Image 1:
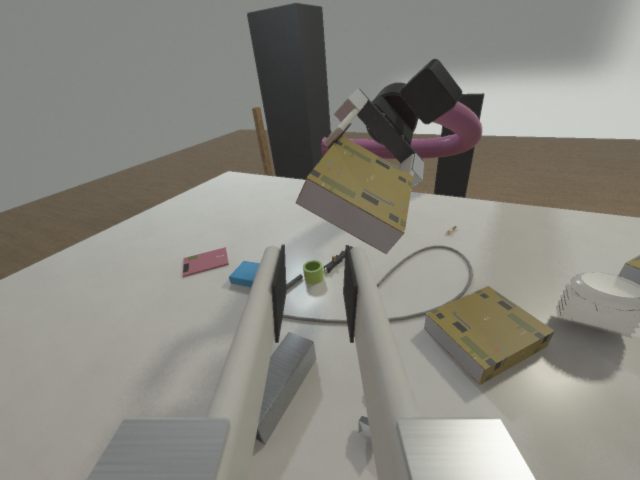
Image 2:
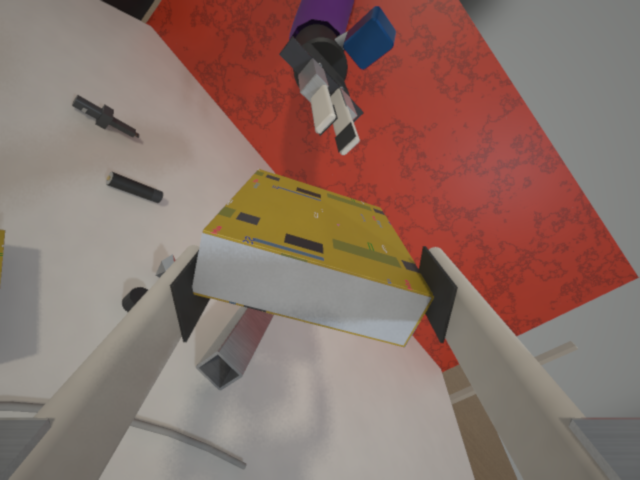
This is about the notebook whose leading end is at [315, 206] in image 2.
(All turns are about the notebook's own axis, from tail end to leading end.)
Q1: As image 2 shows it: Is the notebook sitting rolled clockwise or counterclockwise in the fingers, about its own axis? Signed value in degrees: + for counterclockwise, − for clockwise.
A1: -17
